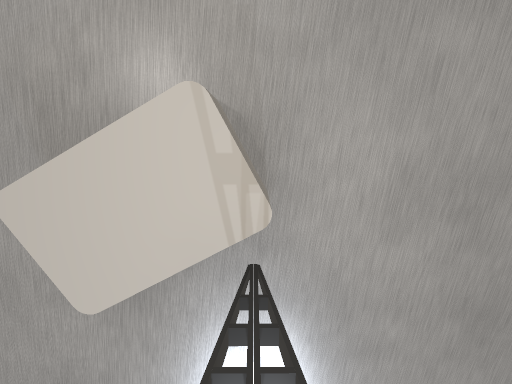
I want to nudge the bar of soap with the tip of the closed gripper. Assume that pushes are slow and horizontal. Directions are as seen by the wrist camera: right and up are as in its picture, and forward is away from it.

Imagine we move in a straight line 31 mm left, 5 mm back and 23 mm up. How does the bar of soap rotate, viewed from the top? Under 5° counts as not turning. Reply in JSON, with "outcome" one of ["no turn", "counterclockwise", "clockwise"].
{"outcome": "no turn"}

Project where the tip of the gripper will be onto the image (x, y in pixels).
(185, 222)

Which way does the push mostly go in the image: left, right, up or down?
left

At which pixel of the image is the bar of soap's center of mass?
(149, 201)

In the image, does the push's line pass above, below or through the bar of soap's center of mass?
Through it

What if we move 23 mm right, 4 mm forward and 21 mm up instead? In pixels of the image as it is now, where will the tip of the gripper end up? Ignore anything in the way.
(300, 223)

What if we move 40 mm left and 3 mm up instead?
(170, 262)

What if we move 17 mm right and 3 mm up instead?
(289, 262)
